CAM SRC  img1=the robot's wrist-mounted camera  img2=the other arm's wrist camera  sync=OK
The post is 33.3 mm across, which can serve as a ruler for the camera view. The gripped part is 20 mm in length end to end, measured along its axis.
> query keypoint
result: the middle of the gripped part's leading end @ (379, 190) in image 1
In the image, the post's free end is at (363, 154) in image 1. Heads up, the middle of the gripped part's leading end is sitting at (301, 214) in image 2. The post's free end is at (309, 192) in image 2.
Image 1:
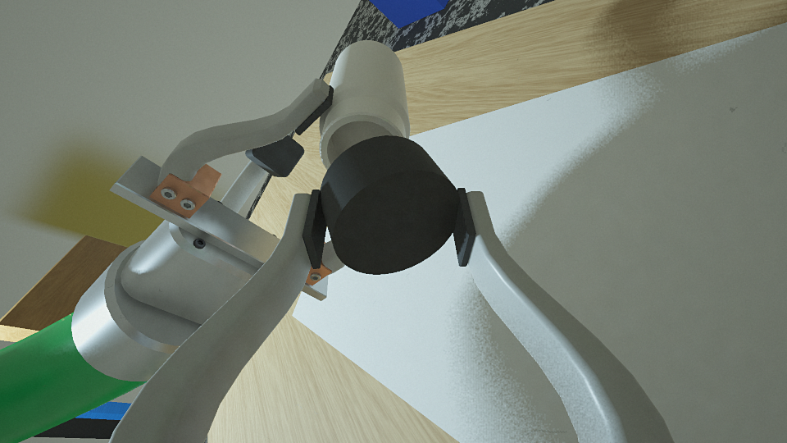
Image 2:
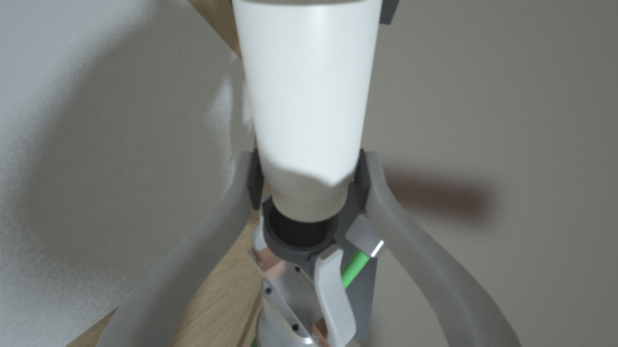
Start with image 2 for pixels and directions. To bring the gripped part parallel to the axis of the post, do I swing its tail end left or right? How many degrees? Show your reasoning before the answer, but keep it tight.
Leading end at (301, 214)
10 mm back along its center line: (299, 222)
If it were straight, that would be at (302, 226)
The difference has a component of 3.2 px left
At about 1.82 px/mm, that's 3.2 / 1.82 = 1.8 mm
Its tail end leans asin(1.8 / 10) = 10° that way, so its leading end points right
Final answer: right, 10 deg
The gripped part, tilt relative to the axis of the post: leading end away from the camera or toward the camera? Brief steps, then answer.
Leading end at (301, 214)
10 mm back along its center line: (299, 222)
If it were straight, that would be at (302, 226)
The difference has a component of 3.8 px away from the camera
At about 1.49 px/mm, that's 3.8 / 1.49 = 2.6 mm
Its tail end leans asin(2.6 / 10) = 15° that way, so its leading end points toward the camera
Final answer: toward
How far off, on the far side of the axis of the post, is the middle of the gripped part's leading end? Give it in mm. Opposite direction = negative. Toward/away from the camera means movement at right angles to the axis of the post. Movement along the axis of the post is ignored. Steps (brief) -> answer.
Image 2: leading end at (301, 214), post at (309, 192)
Image 1: leading end at (379, 190), post at (363, 154)
Let g be the gap along the axis, d the offset away from image 2's camera, and s the offset to the right in image 2
s ≈ -4.0 mm
In image 2 it looks 11.3 mm out along the axis: 0.68 g - 0.73 d - 0.02 s = 11.3
In image 1 it looks 6.2 mm across the axis (right is positive): 0.7 d - 0.71 s = 6.2
Solving: g = 21.7 mm, d = 4.8 mm
Final answer: 4.8
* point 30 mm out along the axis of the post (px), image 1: (359, 206)
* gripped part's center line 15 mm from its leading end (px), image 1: (394, 218)
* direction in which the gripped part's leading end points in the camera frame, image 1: [-0.33, -0.64, 0.69]
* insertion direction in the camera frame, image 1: [-0.02, -0.69, 0.72]
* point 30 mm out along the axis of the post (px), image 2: (309, 231)
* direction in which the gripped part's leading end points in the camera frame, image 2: [0.17, -0.53, -0.83]
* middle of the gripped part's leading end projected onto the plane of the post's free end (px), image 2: (300, 185)
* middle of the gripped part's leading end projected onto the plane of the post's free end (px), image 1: (379, 154)
